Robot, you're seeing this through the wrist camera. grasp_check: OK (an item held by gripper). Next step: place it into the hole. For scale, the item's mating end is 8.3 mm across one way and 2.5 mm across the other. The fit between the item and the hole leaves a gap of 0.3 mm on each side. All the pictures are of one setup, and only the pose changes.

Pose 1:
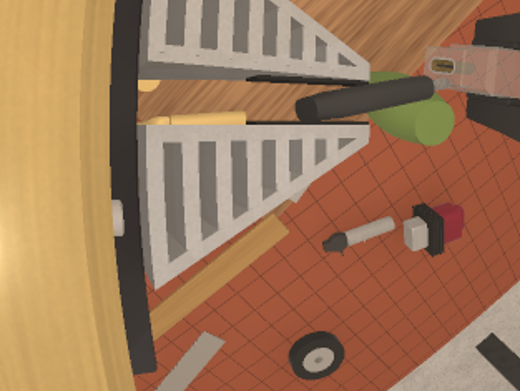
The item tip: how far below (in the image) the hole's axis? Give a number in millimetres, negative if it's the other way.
5
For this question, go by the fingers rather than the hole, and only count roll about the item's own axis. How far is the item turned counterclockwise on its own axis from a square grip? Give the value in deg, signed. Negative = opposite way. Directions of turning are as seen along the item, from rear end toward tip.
0
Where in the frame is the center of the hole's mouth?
[442, 65]
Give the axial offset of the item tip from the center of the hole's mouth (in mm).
1 mm

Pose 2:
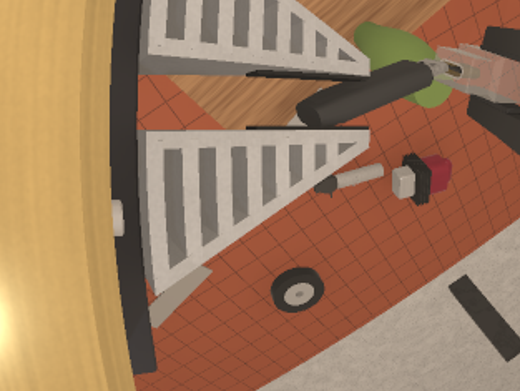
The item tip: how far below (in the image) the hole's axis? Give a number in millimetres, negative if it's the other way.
-1
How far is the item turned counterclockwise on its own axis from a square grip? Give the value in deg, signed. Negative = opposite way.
-15
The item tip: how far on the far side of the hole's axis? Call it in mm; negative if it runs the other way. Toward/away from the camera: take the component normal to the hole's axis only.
-5
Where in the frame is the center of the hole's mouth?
[450, 68]
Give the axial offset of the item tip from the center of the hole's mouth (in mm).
9 mm

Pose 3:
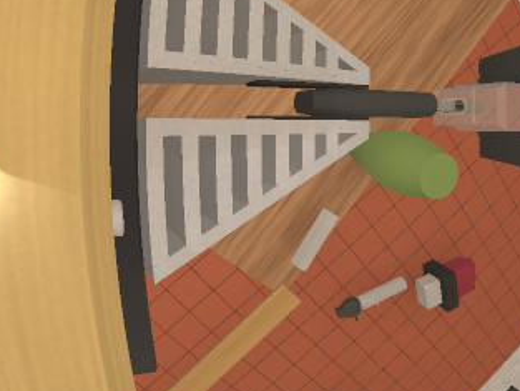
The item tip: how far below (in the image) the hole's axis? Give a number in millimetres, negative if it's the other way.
0
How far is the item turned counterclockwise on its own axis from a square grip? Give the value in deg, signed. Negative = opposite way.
0
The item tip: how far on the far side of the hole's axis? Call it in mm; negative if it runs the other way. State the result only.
0
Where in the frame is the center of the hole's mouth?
[452, 106]
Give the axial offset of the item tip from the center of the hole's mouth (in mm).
3 mm

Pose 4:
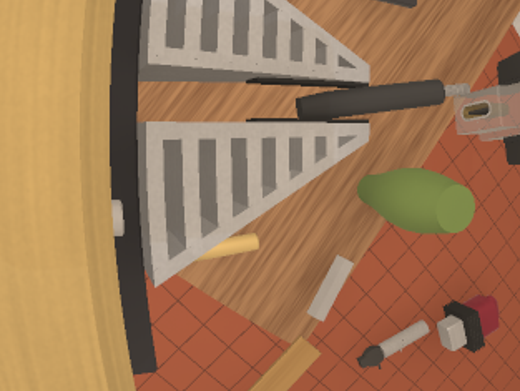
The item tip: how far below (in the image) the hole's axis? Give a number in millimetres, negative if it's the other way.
-5
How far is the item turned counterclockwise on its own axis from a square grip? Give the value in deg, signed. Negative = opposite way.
-1
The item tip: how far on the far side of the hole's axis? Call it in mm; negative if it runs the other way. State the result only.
1
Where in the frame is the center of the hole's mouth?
[475, 110]
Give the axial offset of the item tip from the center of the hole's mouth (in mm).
3 mm

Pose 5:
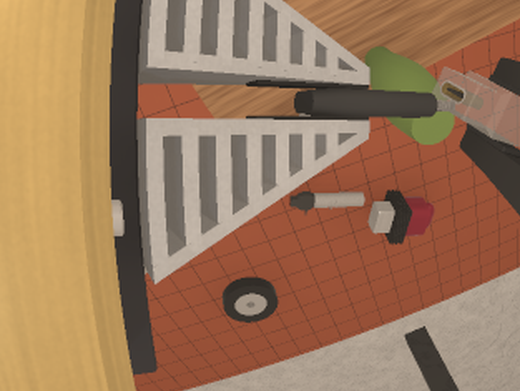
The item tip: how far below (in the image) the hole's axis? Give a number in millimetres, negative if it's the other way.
4
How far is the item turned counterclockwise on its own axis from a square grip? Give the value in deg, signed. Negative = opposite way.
0
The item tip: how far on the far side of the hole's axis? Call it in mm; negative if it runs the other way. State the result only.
0
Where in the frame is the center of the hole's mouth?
[452, 92]
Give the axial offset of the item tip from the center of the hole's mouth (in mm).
0 mm

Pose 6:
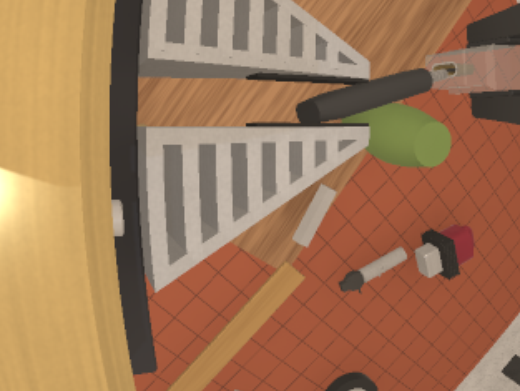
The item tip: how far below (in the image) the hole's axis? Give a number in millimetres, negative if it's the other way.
1
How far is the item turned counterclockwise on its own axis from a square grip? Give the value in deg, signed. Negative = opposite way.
3
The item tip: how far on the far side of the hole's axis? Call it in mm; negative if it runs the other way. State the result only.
-4
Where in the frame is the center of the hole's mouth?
[444, 70]
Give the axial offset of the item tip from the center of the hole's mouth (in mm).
7 mm

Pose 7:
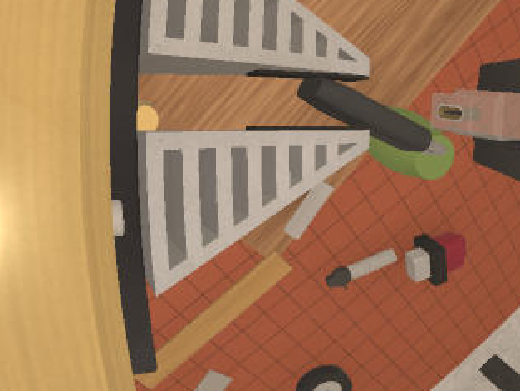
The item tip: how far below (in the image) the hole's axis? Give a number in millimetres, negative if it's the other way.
9
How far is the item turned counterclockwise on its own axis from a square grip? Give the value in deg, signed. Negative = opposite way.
-1
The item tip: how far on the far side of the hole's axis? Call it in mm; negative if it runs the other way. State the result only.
1
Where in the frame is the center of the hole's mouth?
[449, 113]
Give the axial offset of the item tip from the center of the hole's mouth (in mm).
4 mm

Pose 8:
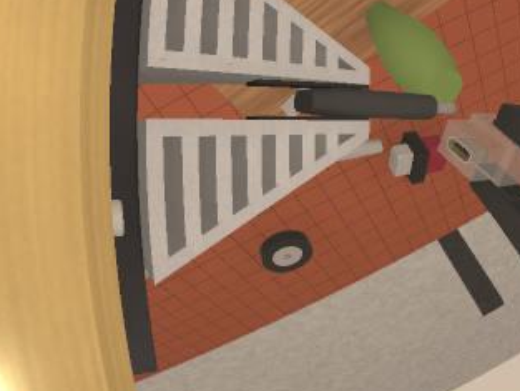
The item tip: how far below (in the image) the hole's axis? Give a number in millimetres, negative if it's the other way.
-10
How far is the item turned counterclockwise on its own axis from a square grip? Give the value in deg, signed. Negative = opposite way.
0
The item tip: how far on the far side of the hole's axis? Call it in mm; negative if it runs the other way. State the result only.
-2
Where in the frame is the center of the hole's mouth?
[458, 149]
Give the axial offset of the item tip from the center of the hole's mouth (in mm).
6 mm
